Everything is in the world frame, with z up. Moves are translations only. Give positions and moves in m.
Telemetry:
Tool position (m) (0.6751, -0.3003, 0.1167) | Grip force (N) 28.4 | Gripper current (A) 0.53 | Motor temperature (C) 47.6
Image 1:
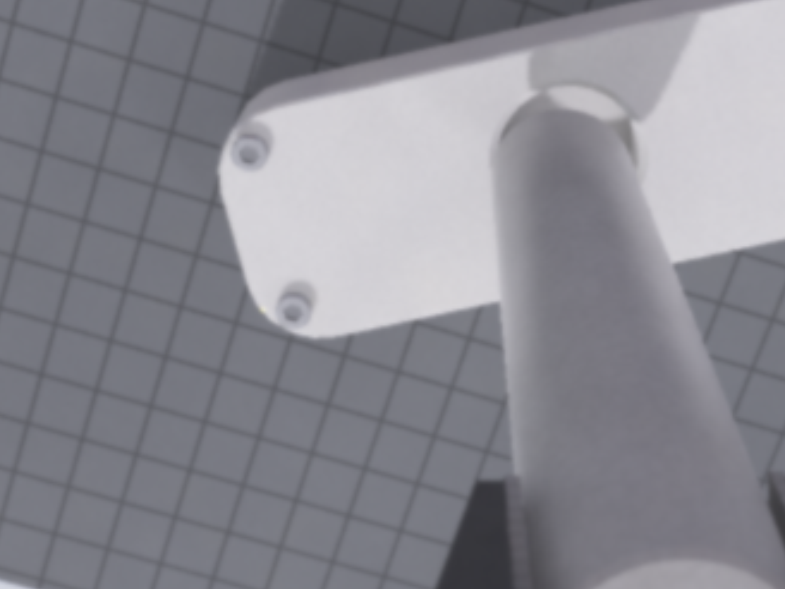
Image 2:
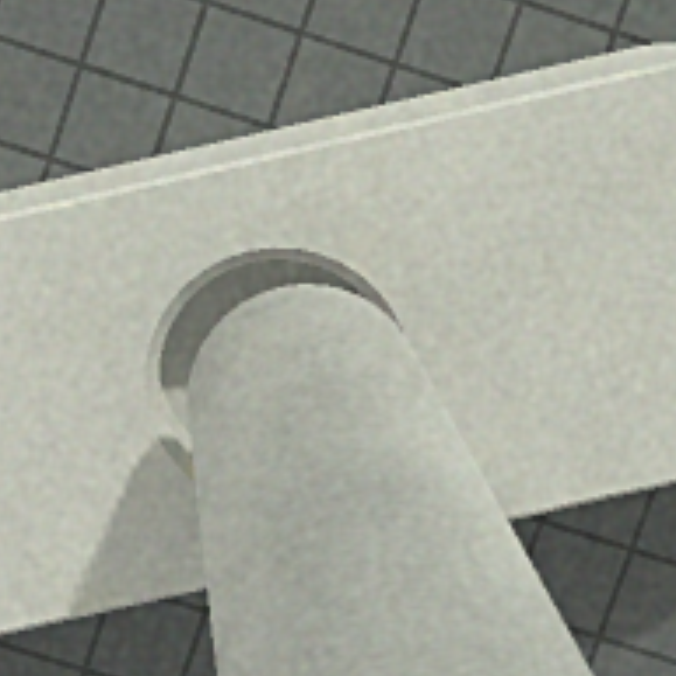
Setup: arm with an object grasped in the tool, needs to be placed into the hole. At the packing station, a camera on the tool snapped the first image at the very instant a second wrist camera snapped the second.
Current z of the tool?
0.1167

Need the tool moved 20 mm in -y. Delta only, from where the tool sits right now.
(0.0000, -0.0200, 0.0000)
